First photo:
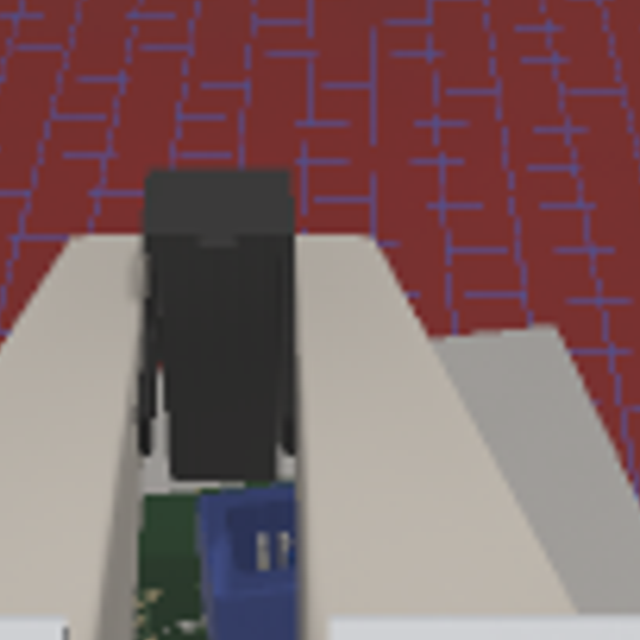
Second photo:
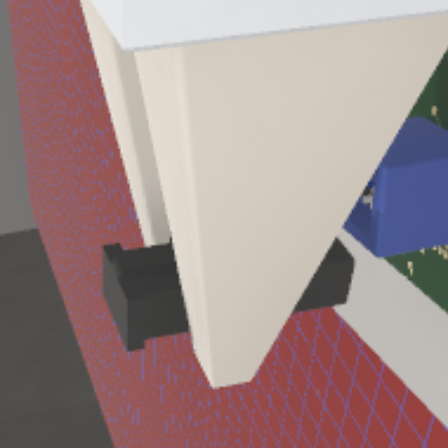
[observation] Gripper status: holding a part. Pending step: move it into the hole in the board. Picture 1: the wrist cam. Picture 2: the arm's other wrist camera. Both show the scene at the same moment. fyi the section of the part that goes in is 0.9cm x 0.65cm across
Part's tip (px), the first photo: (225, 453)
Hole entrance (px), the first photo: (287, 532)
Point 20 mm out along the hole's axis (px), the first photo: (291, 349)
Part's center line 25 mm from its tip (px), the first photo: (218, 216)
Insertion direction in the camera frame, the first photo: [0.00, 0.76, 0.65]
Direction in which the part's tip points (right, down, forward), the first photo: [0.00, 0.73, 0.68]
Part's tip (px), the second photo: (335, 260)
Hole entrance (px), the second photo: (352, 194)
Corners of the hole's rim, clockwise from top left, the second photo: (336, 151), (374, 180), (369, 237), (333, 206)
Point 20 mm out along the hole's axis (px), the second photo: (188, 224)
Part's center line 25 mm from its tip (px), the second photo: (127, 295)
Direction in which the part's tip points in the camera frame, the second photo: [0.97, -0.18, 0.17]
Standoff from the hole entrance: 4 mm
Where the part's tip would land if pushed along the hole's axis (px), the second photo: (365, 254)
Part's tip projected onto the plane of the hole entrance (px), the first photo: (226, 485)
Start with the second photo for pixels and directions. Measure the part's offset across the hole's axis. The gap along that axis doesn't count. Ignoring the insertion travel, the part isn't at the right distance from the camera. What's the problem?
It's too close to the camera.
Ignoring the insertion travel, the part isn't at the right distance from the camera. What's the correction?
Move it farther from the camera.
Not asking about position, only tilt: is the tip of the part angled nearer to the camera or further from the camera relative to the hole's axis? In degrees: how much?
Further, 1°
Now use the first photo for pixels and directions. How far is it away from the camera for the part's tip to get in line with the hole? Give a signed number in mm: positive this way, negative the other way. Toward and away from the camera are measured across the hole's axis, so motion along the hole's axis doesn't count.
-5
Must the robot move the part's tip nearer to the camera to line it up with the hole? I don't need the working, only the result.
Yes
